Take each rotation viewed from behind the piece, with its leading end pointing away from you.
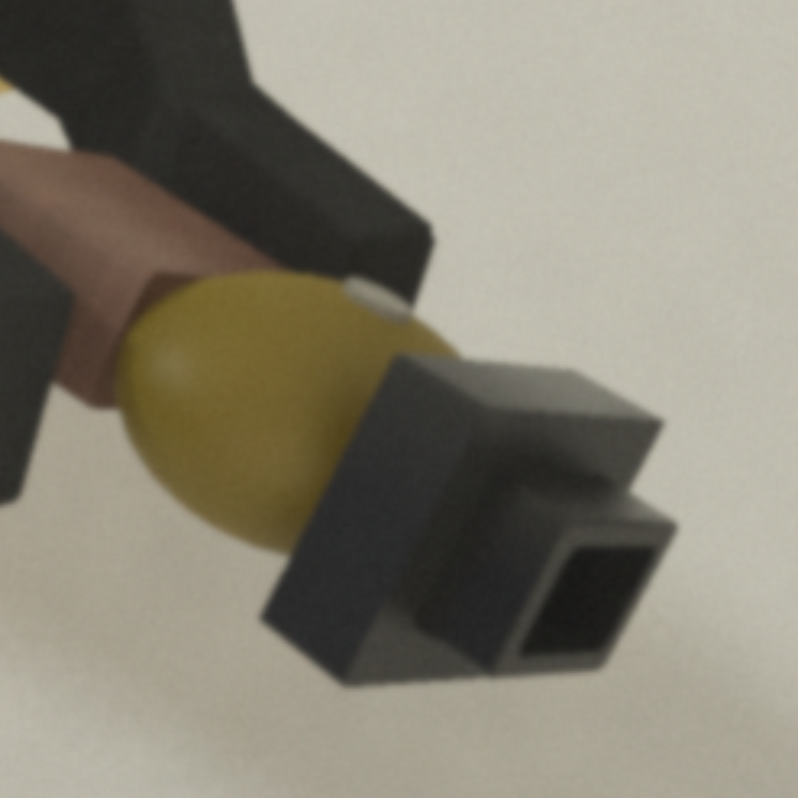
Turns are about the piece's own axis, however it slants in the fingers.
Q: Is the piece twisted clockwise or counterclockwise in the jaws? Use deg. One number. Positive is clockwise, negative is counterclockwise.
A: -19

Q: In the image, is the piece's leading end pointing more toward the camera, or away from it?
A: Toward

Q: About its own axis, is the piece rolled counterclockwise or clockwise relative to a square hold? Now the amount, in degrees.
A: Counterclockwise, 19°
